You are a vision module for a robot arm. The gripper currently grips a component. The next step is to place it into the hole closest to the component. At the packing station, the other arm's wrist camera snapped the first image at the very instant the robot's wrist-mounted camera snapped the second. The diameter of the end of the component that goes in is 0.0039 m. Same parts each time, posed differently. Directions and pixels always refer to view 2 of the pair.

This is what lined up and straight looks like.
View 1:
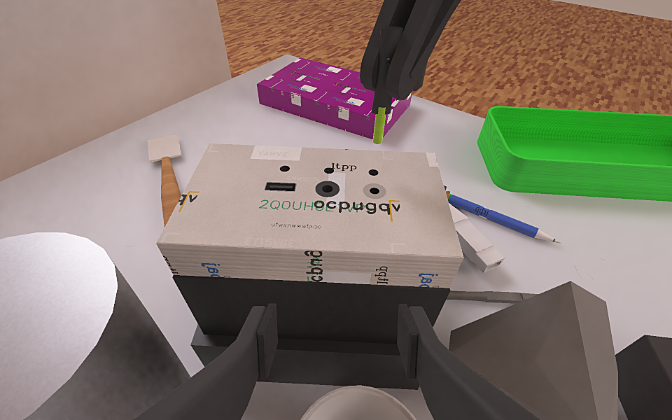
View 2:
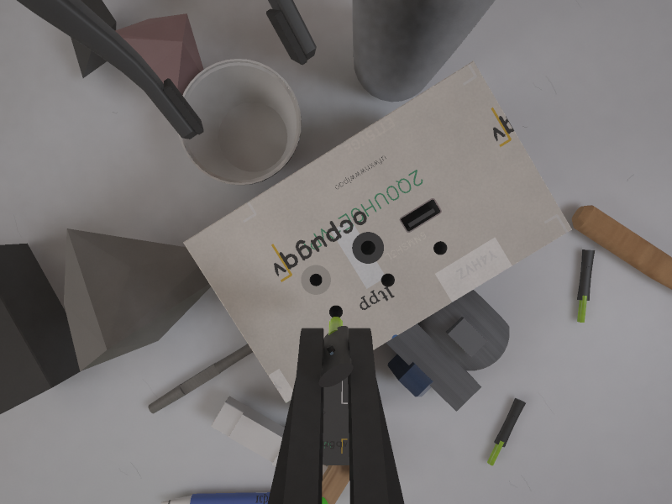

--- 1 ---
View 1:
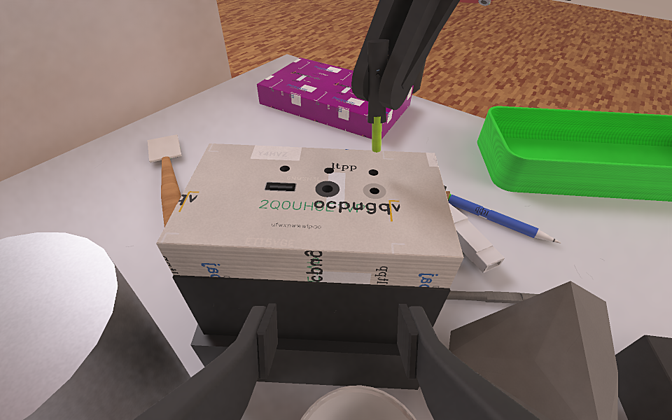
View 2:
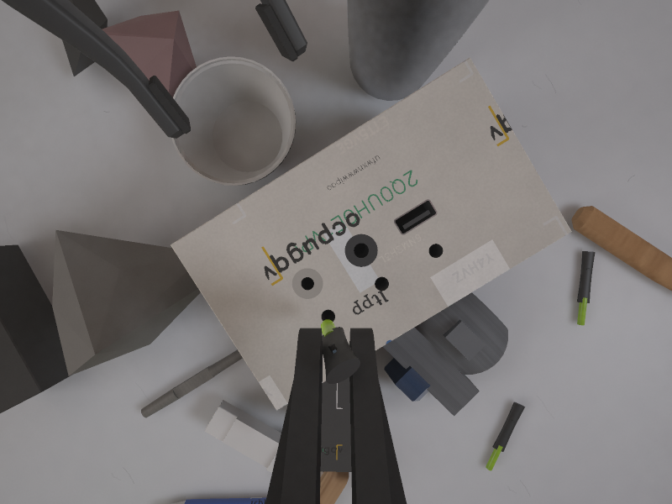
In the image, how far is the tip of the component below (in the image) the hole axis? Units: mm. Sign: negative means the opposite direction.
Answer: 0
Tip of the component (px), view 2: (327, 326)

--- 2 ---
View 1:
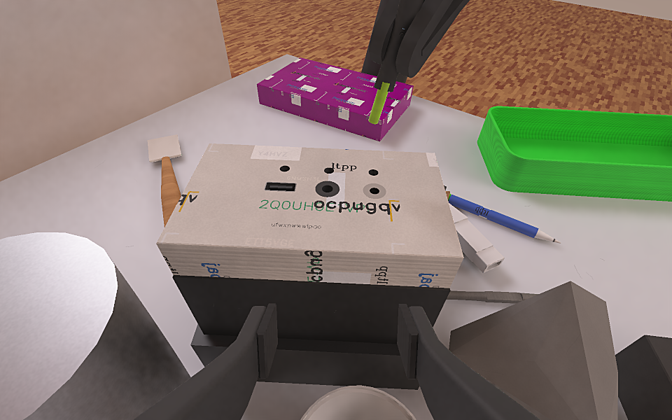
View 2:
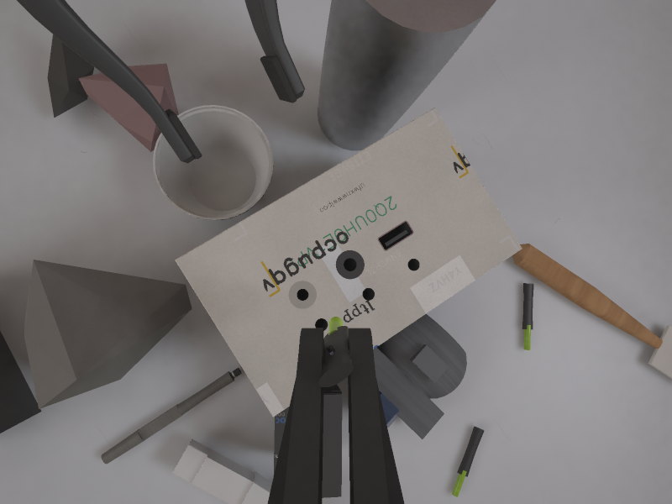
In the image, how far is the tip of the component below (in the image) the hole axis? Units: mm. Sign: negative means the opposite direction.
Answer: -3
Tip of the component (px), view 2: (335, 323)

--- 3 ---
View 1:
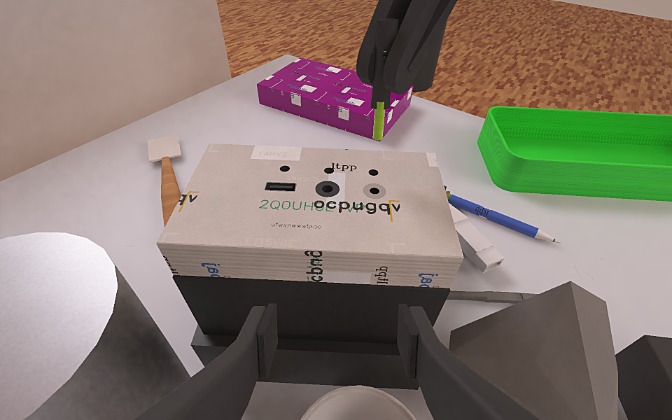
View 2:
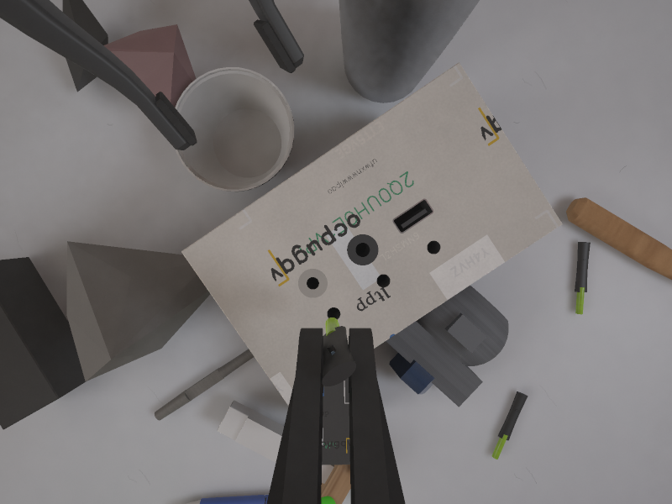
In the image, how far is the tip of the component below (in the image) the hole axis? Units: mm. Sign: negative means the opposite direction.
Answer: -1
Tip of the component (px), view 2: (332, 324)
